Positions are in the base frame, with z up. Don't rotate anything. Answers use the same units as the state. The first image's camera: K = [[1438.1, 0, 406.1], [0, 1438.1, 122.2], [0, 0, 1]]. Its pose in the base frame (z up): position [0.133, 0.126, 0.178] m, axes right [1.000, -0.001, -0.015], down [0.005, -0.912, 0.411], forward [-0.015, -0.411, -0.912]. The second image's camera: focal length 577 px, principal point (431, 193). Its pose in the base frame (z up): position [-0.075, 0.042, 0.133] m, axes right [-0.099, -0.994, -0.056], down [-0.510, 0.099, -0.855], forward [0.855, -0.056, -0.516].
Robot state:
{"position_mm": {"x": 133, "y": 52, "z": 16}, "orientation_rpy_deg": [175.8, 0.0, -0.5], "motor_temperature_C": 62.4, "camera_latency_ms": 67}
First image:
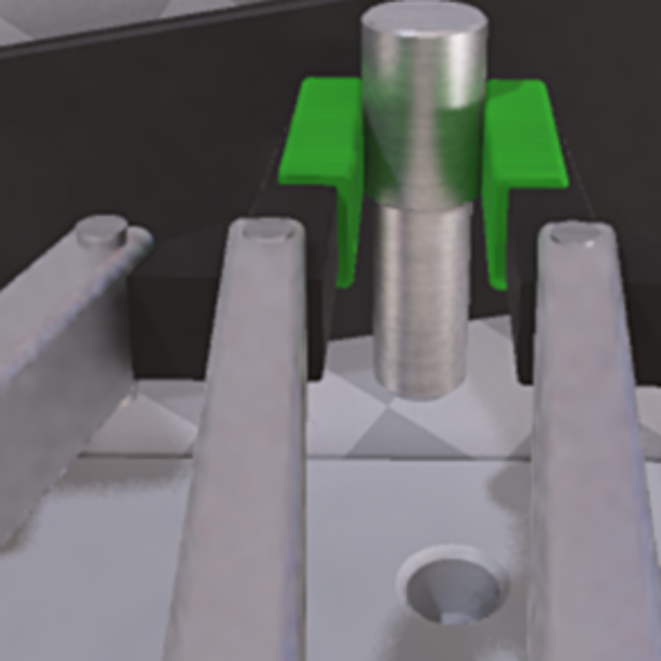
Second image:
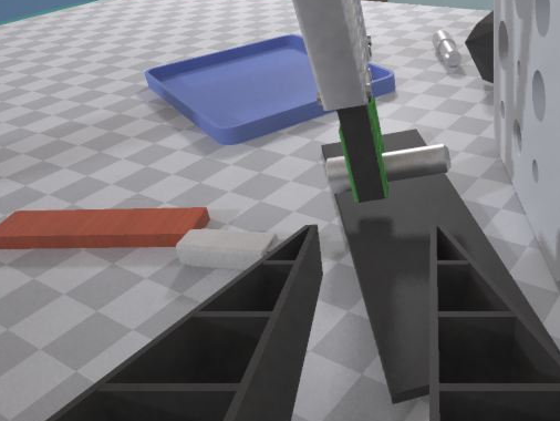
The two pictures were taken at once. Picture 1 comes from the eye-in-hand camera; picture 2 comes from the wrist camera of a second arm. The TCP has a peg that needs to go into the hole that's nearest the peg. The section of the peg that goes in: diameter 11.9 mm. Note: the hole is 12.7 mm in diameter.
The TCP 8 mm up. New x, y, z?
{"x": 133, "y": 52, "z": 24}
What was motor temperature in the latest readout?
62.4 C
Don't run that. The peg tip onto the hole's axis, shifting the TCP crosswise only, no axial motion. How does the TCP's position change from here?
{"x": 5, "y": 0, "z": 4}
